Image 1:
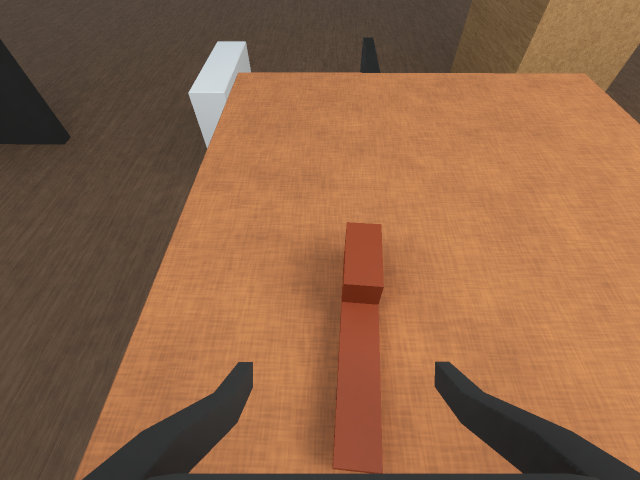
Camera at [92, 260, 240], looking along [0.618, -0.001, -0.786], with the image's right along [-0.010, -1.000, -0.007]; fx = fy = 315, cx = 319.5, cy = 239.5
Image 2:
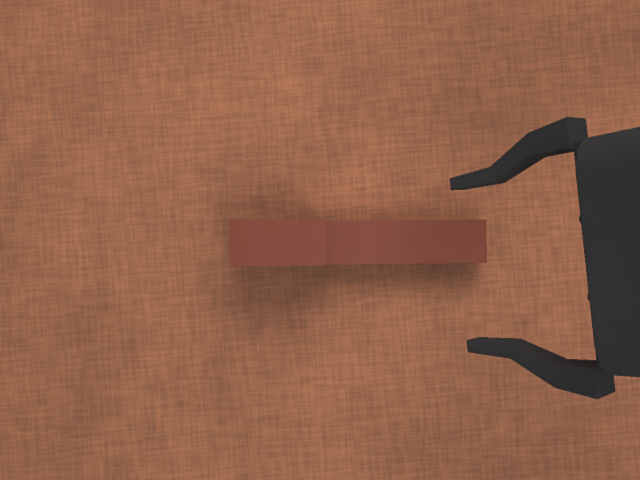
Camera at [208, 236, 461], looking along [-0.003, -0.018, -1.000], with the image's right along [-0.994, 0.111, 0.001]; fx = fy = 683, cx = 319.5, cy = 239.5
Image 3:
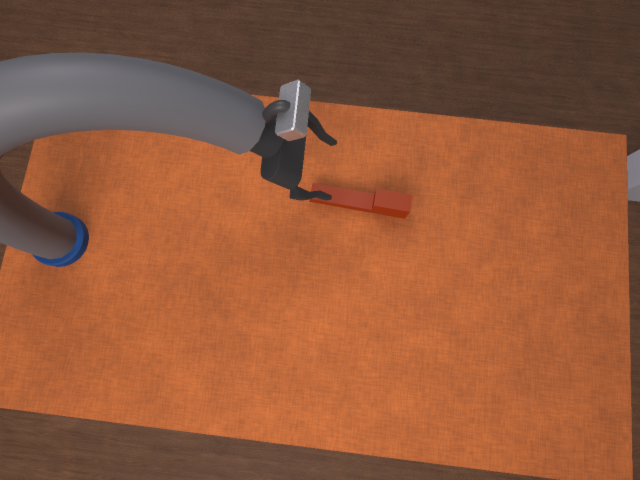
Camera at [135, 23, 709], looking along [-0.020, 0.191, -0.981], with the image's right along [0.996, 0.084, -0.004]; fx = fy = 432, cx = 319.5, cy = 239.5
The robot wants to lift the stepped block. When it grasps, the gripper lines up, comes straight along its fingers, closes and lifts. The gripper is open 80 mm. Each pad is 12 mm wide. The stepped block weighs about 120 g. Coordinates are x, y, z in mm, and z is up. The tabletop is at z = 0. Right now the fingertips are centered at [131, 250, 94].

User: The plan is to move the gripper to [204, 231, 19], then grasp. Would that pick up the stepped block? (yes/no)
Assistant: yes

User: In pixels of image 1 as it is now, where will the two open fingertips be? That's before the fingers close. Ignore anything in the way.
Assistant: [306, 302] and [410, 302]
